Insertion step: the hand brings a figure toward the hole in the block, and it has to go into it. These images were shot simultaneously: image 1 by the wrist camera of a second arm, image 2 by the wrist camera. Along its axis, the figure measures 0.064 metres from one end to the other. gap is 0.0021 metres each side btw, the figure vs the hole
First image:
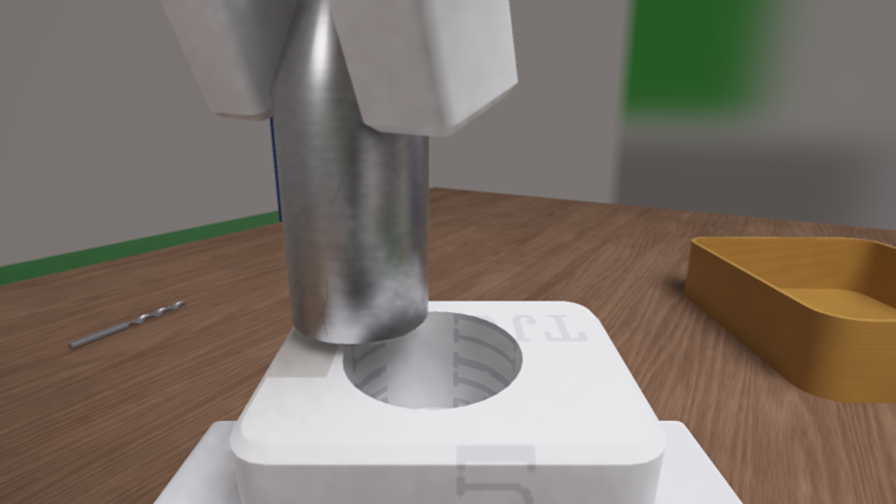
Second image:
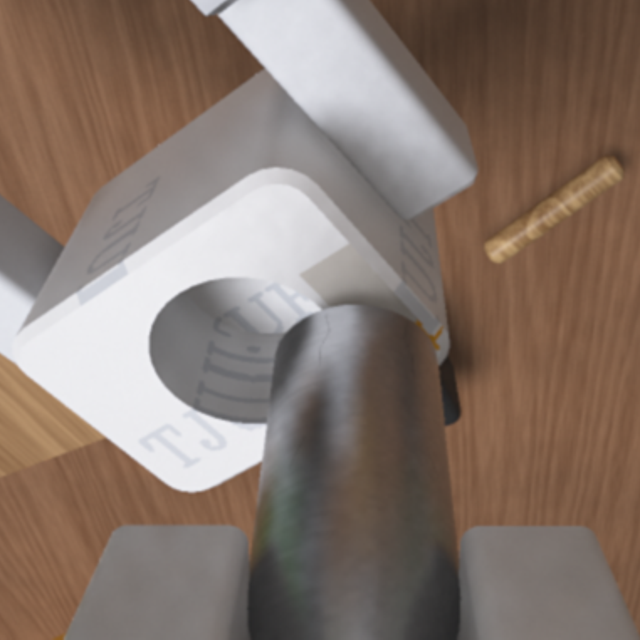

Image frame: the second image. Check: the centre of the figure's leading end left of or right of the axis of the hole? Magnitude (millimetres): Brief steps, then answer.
Leading end at [355, 364], hole at [245, 355]
Gap along the axis ≈ 1.5 mm
Pushed straight in, it lands at [356, 356]
Its miss has a component of 109.8 px right
Scale that way ≈ 7.84 px/mm
Offset = 109.8 / 7.84 = 14.0 mm
Answer: right, 14.0 mm

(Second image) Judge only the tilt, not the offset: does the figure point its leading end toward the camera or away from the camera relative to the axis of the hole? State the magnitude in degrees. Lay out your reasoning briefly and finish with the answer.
If it were straight, the figure would be seen about 42° from end-on
It's seen about 44° from end-on
Its tail end leans 44 - 42 = 2° away from the camera, so its leading end points toward the camera
Answer: toward, 2 degrees

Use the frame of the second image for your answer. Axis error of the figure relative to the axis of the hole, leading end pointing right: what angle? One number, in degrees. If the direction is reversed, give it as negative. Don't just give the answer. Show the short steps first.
Leading end at [355, 364]
30 mm back along its center line: [354, 584]
If it were straight, that would be at [350, 577]
The difference has a component of 4.8 px right
At about 10.35 px/mm, that's 4.8 / 10.35 = 0.5 mm
Its tail end leans asin(0.5 / 30) = 1° that way, so its leading end points left
Answer: -1

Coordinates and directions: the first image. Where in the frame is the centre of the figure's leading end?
[361, 314]

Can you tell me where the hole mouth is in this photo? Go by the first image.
[433, 352]

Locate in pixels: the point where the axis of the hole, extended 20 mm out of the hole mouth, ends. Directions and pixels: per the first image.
[431, 213]

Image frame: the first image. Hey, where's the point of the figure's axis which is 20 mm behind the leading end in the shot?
[356, 185]

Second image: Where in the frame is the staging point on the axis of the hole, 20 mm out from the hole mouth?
[222, 479]

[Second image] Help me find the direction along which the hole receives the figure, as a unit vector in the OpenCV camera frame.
[0.00, -0.53, 0.85]

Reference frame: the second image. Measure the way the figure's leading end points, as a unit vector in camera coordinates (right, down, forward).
[-0.01, -0.57, 0.82]

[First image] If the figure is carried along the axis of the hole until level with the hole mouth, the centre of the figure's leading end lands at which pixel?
[362, 322]

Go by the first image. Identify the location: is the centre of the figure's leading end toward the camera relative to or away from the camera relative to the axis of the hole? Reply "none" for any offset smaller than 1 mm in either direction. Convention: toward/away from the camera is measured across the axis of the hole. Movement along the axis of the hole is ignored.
away

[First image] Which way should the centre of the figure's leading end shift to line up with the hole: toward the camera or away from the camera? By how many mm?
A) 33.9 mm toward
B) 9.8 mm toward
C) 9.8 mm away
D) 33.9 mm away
B
